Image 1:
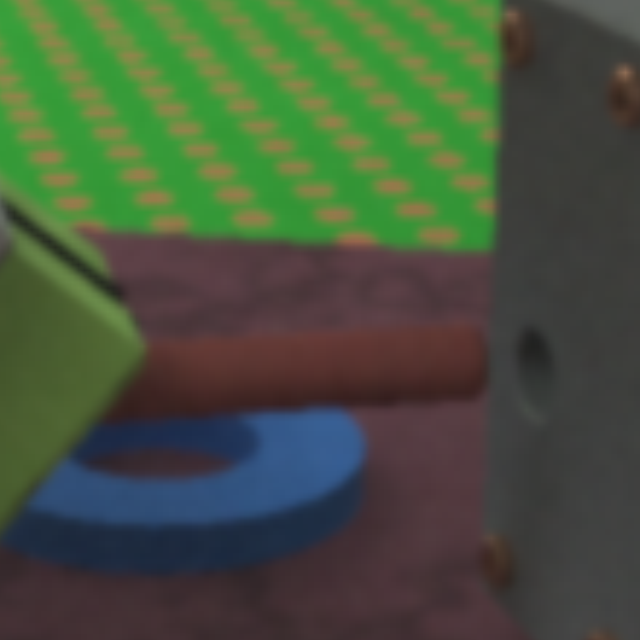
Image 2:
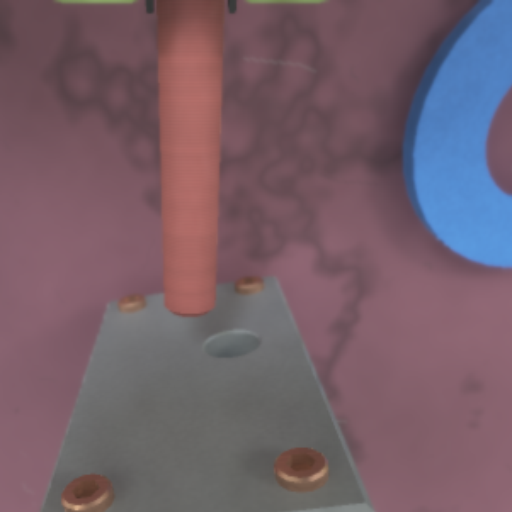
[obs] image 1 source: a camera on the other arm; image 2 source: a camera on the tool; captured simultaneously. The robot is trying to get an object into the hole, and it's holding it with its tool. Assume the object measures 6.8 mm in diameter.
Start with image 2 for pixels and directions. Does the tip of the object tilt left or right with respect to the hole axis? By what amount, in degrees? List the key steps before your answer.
Tip at (189, 309)
30 mm back along its center line: (190, 34)
If it were straight, that would be at (143, 39)
The difference has a component of 47.5 px right
At about 9.78 px/mm, that's 47.5 / 9.78 = 4.9 mm
Its tail end leans asin(4.9 / 30) = 9° that way, so its tip points left
=> Left, 9 degrees
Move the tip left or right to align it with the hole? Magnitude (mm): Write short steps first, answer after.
Tip at (189, 309), hole at (231, 343)
Gap along the axis ≈ 7.9 mm
Pushed straight in, it lands at (198, 360)
Its miss has a component of 35.4 px left
Scale that way ≈ 6.96 px/mm
Offset = 35.4 / 6.96 = 5.1 mm
=> Right, 5.1 mm
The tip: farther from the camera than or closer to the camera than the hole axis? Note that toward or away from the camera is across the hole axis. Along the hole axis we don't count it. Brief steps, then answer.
Image 2: tip at (189, 309), hole at (231, 343)
Image 1: tip at (481, 361), hole at (534, 375)
Let g be the gap along the axis, d the offset away from image 2's camera, and s the offset to the right in image 2
s ≈ -5.1 mm
In image 2 it looks 5.2 mm out along the axis: 0.89 g + 0.45 d + 0.02 s = 5.2
In image 1 it looks -1.8 mm across the axis (down is positive): 0.93 d - 0.37 s = -1.8
Solving: g = 8.0 mm, d = -4.0 mm
=> Closer
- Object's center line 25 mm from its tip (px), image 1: (203, 378)
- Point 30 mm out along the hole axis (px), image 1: (226, 413)
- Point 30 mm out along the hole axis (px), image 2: (201, 113)
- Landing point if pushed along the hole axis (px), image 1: (560, 351)
